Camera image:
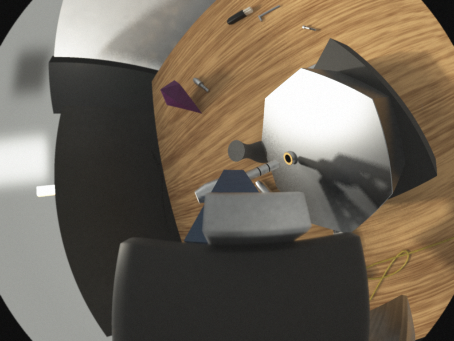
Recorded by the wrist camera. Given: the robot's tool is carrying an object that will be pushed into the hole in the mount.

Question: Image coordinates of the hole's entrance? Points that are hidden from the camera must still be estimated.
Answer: (287, 158)
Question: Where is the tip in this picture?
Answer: (277, 163)
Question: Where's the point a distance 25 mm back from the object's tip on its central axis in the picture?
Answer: (247, 176)
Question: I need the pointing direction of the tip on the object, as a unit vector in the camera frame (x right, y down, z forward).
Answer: [0.89, -0.35, 0.29]
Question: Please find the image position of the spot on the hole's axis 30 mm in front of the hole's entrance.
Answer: (255, 173)
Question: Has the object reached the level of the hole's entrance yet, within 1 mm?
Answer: no
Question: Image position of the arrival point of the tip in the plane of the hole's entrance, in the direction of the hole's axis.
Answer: (287, 158)
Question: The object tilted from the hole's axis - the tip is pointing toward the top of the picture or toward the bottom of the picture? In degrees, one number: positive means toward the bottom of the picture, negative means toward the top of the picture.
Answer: 0
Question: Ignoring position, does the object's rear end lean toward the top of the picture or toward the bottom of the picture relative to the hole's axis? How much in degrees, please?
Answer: 0°
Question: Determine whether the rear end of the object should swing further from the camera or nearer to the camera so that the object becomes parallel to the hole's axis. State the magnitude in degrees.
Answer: 0°
